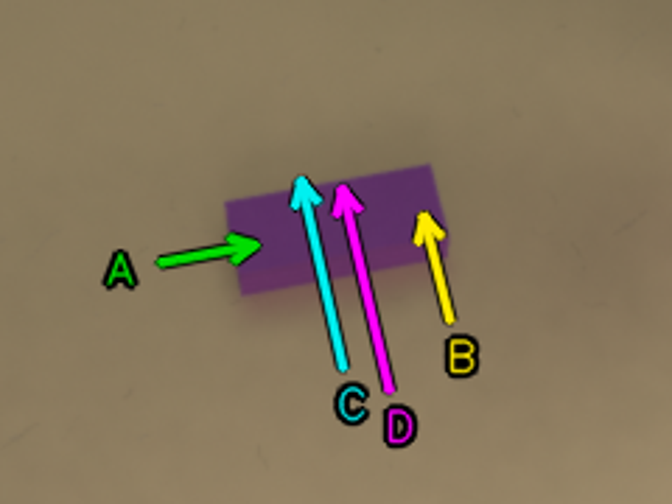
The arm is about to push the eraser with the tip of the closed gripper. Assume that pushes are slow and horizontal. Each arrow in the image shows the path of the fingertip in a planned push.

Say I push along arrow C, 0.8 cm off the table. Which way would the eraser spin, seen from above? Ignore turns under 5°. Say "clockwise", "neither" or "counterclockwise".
clockwise
